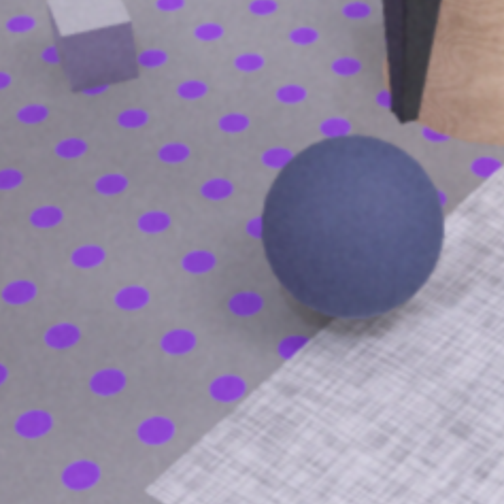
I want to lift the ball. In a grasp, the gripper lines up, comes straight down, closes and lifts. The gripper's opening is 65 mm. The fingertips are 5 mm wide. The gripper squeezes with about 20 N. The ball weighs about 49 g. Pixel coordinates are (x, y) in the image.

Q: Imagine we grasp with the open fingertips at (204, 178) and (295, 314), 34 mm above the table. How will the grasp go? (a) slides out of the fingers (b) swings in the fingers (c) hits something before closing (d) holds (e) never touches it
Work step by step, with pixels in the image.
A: Way in: clear.
Between the pads: nothing. They close 5 mm to the side of it.
Answer: e
